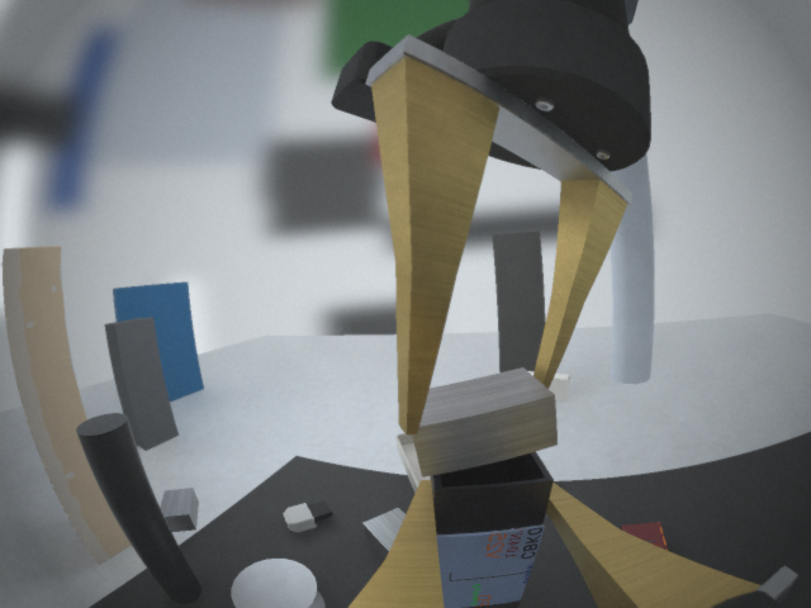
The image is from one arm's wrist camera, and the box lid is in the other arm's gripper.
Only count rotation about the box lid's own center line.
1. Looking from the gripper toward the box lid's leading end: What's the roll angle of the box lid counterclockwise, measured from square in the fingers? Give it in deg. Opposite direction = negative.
-33
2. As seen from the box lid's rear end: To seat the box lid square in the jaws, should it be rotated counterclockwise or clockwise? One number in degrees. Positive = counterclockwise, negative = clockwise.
33
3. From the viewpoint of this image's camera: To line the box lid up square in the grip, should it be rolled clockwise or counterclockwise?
counterclockwise
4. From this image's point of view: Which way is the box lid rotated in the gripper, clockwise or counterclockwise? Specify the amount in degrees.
33 degrees clockwise
